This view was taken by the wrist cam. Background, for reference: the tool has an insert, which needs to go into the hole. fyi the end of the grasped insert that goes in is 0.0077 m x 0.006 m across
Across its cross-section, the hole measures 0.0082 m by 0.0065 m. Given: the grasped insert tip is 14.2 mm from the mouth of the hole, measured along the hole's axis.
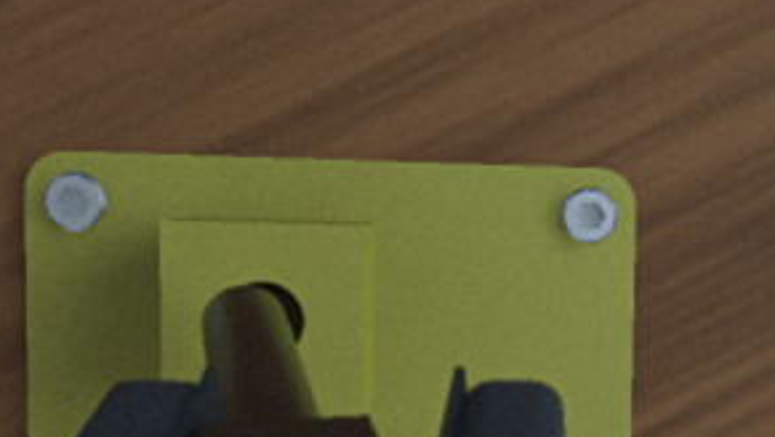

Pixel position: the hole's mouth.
(263, 321)
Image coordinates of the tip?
(244, 325)
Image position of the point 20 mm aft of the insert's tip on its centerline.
(258, 383)
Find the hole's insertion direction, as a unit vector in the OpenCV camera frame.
[-0.16, -0.10, 0.98]
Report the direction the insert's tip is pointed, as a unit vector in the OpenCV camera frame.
[-0.33, -0.26, 0.91]
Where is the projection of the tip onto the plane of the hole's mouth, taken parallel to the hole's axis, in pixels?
(262, 314)
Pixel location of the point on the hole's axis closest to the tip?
(244, 333)
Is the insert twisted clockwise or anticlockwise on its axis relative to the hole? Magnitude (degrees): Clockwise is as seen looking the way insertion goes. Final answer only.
1.0° anticlockwise
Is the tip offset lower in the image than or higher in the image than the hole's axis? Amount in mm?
1 mm higher
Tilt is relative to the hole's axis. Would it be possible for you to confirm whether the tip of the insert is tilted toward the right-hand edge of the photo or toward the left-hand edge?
It is tilted toward the left-hand edge.
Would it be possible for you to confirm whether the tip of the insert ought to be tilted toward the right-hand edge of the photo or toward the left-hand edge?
It ought to be tilted toward the right-hand edge.
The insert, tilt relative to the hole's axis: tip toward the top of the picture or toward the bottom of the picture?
Up
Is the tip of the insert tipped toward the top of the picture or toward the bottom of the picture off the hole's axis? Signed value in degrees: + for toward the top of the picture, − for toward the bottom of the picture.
9.2
